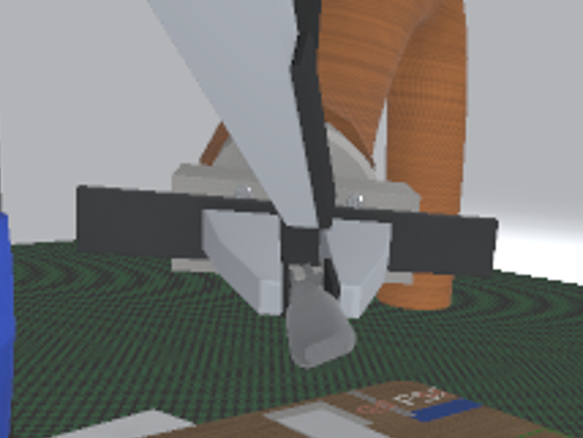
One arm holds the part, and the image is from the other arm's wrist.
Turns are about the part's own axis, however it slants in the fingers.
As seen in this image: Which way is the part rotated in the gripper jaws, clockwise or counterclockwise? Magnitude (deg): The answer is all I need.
Counterclockwise, 24.9°

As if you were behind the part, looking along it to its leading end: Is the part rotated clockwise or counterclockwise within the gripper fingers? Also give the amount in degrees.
Clockwise, 24.9°

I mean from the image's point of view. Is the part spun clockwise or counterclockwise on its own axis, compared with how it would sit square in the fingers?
Counterclockwise
